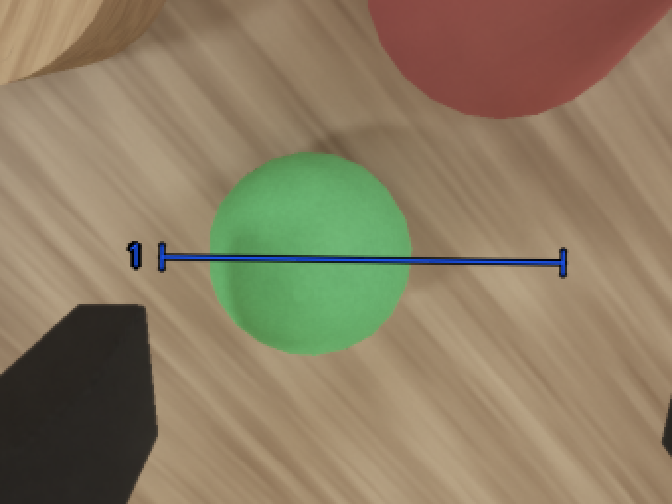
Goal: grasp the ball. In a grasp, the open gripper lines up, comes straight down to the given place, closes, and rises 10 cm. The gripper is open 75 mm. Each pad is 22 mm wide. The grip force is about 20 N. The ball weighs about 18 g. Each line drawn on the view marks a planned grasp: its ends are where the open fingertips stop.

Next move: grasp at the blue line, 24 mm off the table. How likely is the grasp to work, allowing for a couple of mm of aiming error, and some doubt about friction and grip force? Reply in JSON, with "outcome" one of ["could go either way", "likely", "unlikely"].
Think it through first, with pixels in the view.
Open fingertips: [162, 256] and [563, 262]
Way in: clear.
The fingers overlap it by 15 mm from their tips.
Width at the pads: 37 mm
Once gripped, the pads press on it about 10° from head-on.
Weight: about 18 g
Center of mass: [310, 254], 1 mm horizontally from the middle of where it's gripped
The pads can hold that.
Answer: {"outcome": "likely"}
